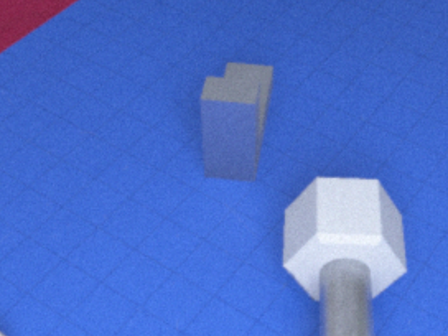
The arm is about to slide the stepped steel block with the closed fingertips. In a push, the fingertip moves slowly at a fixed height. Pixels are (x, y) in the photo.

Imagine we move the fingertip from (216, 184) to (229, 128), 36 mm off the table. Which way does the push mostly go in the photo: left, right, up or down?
up

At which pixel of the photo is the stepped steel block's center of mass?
(237, 119)

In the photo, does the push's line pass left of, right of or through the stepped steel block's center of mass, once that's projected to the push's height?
Through it

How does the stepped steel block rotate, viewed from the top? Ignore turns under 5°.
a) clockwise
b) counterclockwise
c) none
c
